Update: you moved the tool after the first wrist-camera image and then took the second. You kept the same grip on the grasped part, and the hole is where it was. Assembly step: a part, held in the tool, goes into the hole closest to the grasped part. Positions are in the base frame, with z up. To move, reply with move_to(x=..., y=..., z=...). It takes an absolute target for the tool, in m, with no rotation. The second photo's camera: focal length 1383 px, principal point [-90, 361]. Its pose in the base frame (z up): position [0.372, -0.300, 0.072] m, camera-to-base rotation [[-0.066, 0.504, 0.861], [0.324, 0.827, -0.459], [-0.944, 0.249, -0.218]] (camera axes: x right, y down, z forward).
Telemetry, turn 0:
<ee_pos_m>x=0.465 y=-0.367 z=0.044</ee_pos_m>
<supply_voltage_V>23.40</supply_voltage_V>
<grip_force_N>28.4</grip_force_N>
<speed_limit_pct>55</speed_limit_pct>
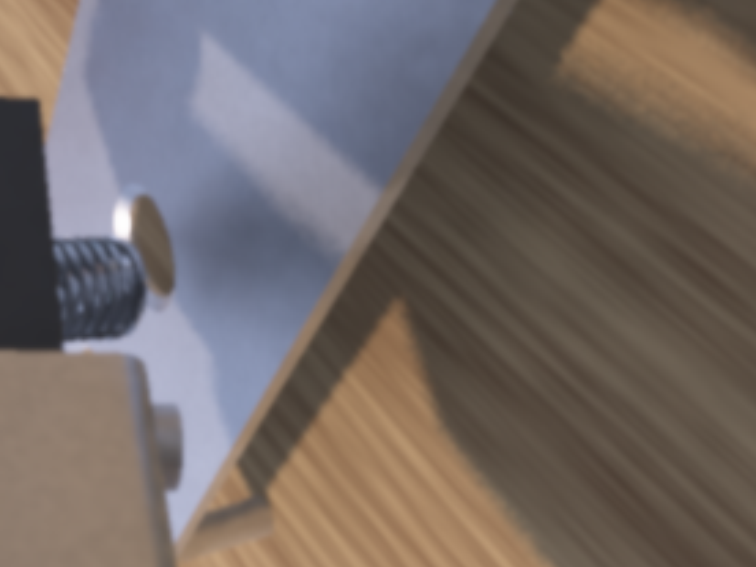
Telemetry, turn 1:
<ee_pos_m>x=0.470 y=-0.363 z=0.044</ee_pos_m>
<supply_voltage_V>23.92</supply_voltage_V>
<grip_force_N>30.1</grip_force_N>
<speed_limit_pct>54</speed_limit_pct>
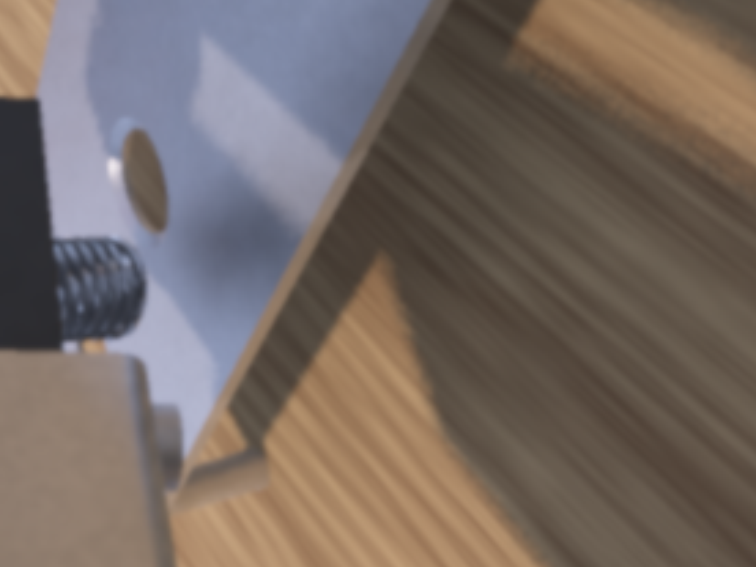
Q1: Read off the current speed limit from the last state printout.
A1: 54%
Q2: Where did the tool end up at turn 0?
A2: x=0.465 y=-0.367 z=0.044
